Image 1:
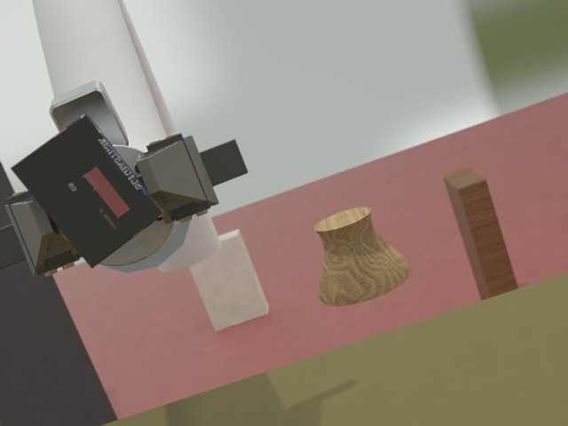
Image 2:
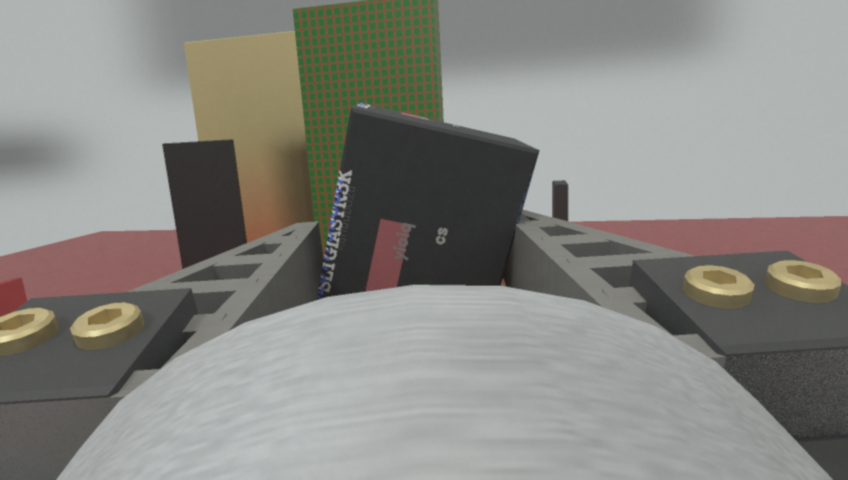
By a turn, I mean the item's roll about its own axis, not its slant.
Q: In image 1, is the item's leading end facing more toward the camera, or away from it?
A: Toward

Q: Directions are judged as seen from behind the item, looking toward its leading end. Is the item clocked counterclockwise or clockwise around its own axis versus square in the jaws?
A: Clockwise

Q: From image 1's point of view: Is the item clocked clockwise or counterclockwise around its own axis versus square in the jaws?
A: Counterclockwise
